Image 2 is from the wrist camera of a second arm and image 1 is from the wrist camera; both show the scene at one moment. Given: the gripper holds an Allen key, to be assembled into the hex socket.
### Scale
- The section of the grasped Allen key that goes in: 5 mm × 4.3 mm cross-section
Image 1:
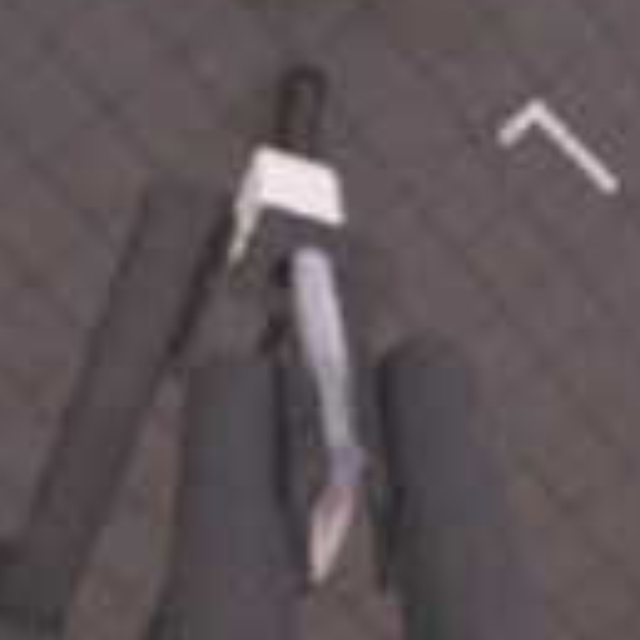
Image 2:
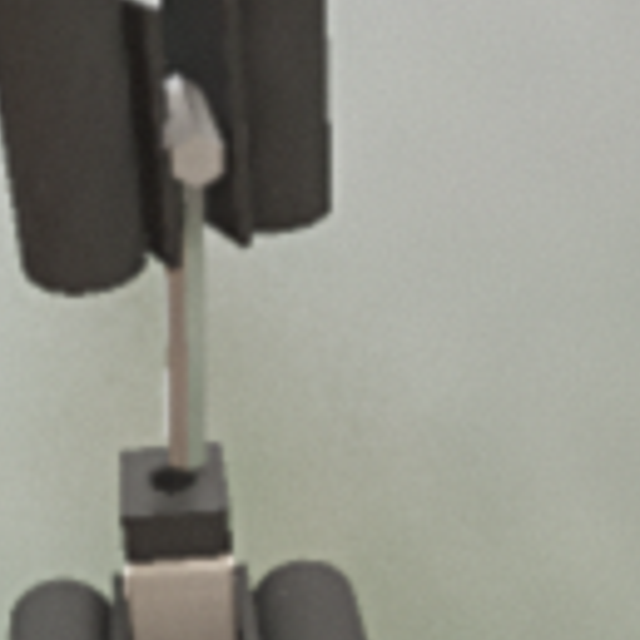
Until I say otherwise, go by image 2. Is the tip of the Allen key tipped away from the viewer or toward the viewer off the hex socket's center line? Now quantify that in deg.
0 degrees
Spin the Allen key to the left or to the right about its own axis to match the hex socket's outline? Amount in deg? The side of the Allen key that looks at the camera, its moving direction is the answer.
Hard to tell from this view: somewhere between 35 degrees left and 3 degrees right. I'd look again from closer, or from another side.
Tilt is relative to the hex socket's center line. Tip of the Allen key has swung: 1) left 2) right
1
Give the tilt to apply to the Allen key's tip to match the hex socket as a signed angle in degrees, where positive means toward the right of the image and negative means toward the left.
+2°
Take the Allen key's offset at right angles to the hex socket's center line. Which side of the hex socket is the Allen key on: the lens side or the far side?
the far side
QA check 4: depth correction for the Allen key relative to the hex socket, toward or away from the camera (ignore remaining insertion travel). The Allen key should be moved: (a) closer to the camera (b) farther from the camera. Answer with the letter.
a
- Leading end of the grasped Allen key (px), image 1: x=308, y=261
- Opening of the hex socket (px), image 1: x=287, y=274
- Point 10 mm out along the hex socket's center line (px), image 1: x=290, y=314
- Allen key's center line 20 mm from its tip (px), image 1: x=323, y=346
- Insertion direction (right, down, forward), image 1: [-0.05, -0.46, 0.89]
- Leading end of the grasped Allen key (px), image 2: x=187, y=459
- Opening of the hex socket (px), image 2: x=172, y=478
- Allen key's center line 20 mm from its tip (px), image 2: x=184, y=310
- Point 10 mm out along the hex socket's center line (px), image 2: x=166, y=405
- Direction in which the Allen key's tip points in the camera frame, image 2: [0.02, 0.87, 0.48]
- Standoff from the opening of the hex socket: 0.2 mm
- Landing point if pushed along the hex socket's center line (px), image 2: x=187, y=461
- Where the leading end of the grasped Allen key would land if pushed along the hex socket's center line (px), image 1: x=308, y=260
